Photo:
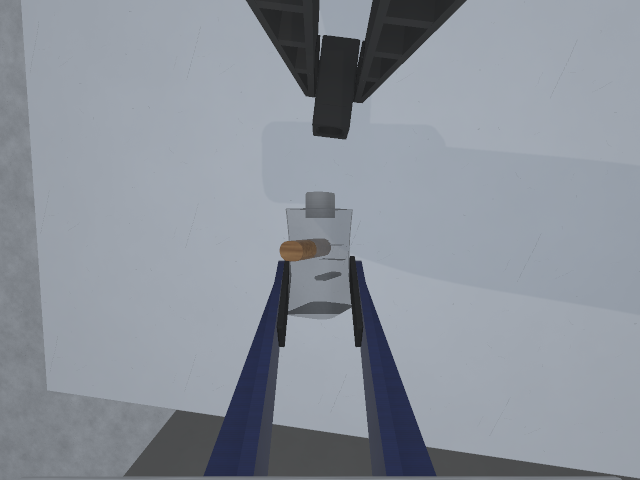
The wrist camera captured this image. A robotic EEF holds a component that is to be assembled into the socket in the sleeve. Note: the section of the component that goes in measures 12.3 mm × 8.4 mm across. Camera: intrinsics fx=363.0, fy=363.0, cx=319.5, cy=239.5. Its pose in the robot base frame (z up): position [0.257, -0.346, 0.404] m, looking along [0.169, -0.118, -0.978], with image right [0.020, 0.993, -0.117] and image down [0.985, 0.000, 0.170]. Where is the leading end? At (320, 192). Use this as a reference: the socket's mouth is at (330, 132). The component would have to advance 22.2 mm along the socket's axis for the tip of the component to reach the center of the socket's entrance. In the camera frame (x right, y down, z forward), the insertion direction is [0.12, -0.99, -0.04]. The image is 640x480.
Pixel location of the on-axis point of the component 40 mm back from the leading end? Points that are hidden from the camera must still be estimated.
(320, 306)

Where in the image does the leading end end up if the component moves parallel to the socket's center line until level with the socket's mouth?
(328, 128)

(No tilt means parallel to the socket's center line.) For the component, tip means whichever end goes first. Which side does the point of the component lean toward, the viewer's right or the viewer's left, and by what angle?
The viewer's left, 7°

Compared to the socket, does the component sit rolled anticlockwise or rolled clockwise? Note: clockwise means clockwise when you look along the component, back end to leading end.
anticlockwise

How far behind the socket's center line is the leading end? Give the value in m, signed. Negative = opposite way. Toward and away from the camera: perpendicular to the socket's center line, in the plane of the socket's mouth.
-0.0039

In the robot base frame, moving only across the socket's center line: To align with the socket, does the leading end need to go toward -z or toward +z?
-z

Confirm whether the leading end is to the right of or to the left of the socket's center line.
left

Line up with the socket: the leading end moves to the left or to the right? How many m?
right, 0.0008 m

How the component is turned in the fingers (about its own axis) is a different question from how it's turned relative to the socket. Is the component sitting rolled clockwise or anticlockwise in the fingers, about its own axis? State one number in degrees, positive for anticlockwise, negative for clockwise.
27

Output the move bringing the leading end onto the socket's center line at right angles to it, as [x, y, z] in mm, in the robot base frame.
[0.6, 0.3, -3.9]

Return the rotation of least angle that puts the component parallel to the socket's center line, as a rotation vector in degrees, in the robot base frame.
[1, -1, -7]

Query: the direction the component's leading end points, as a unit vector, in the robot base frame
[-0.99, 0.01, -0.12]
